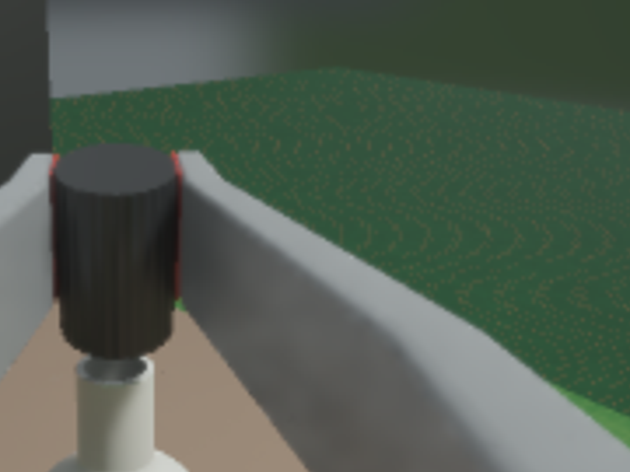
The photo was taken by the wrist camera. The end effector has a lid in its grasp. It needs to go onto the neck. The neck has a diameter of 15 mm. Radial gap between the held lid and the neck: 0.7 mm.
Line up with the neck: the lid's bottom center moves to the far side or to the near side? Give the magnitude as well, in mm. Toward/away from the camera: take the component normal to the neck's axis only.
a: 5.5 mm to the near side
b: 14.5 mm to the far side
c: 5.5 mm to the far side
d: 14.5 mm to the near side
c

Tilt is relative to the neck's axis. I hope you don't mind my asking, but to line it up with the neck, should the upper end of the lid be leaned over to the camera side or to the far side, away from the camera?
Far side

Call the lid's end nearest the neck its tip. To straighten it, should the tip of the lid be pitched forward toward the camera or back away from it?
The tip should be pitched forward toward the camera.
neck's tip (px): (114, 366)
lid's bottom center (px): (117, 326)
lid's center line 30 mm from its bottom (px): (115, 174)
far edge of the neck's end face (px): (114, 349)
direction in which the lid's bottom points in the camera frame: [0.00, 0.89, 0.46]
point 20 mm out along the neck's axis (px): (113, 266)
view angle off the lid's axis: 55 deg
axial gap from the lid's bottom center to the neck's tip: 10.7 mm
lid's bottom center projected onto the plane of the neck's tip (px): (117, 379)
